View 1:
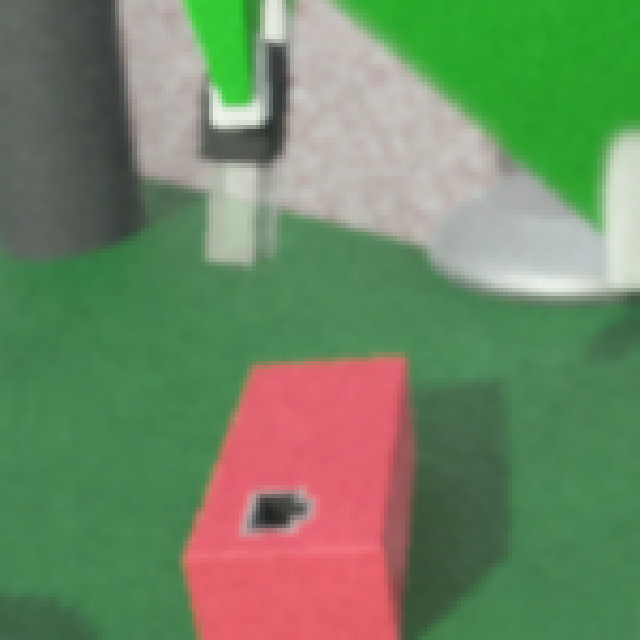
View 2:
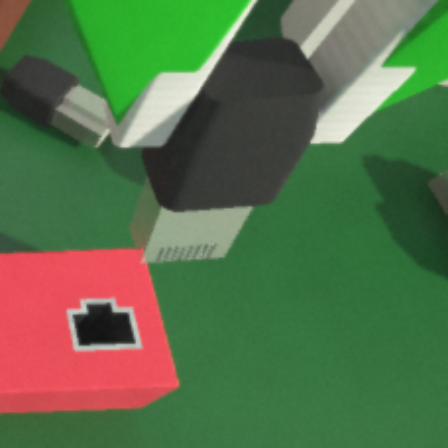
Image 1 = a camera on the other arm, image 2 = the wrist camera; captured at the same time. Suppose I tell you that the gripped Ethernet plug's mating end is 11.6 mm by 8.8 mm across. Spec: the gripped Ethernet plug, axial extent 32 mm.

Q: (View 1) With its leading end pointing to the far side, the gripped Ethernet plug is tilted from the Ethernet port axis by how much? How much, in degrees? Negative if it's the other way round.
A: -4.5
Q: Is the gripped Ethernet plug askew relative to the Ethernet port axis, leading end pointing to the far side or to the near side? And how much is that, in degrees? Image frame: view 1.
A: near side, 4.5°
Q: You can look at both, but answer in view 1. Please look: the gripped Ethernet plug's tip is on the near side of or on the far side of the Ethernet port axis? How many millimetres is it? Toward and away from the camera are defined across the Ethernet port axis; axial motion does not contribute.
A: far side, 3.2 mm
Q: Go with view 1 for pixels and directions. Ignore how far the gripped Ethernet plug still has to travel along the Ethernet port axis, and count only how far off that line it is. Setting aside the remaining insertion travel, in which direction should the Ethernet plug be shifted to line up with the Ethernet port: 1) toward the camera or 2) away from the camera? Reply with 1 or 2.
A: 1
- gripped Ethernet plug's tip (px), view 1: (235, 255)
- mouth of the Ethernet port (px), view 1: (273, 511)
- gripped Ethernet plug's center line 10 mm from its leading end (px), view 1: (239, 190)
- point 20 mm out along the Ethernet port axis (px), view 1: (256, 399)
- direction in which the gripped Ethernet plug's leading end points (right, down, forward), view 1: [-0.13, 0.93, 0.35]
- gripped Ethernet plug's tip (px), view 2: (174, 243)
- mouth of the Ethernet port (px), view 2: (103, 328)
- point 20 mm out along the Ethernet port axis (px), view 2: (138, 293)
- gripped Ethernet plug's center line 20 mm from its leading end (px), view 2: (216, 149)
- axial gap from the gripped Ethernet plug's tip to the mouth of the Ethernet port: 42.7 mm
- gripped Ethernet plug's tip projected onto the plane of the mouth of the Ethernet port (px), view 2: (90, 333)
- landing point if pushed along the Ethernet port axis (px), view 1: (270, 502)
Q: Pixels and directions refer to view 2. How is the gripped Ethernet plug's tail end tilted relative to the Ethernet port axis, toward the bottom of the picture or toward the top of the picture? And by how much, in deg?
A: up, 9.0°
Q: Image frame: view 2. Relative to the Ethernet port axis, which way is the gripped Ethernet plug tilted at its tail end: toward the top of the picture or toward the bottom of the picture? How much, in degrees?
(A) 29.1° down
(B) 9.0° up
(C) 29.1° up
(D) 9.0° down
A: B
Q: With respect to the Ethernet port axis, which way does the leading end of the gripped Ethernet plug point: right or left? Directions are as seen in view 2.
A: right
